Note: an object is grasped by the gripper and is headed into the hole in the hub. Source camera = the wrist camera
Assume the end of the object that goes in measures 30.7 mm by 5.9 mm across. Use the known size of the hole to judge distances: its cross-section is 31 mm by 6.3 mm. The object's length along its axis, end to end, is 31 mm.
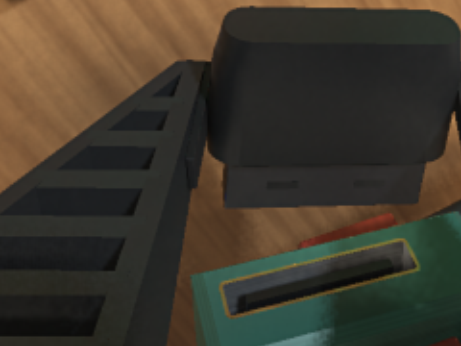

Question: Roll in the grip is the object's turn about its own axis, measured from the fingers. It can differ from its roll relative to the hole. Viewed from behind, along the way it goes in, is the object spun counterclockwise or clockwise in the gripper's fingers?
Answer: counterclockwise
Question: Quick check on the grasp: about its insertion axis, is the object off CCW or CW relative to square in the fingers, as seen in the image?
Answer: CCW
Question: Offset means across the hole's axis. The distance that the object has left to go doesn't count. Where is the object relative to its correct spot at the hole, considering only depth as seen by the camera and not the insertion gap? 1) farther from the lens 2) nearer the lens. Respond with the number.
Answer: 1
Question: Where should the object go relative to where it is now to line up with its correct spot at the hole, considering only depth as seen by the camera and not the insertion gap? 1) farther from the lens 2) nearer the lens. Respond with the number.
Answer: 2
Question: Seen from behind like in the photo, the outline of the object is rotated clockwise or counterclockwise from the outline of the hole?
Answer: clockwise
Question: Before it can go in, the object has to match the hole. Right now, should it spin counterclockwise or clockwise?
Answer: counterclockwise
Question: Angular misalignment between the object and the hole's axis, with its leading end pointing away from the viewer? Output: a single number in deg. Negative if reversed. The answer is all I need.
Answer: -1
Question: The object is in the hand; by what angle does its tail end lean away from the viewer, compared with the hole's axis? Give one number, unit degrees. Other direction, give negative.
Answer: 1
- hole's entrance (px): (320, 276)
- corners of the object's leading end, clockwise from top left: (221, 183), (409, 179), (418, 205), (223, 210)
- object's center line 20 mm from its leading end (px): (335, 90)
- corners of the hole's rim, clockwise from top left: (221, 285), (403, 240), (417, 268), (230, 316)
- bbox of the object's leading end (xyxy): [221, 179, 418, 210]
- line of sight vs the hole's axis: 42 degrees
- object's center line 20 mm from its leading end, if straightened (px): (320, 91)
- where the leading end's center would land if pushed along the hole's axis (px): (320, 256)
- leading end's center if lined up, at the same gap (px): (321, 213)
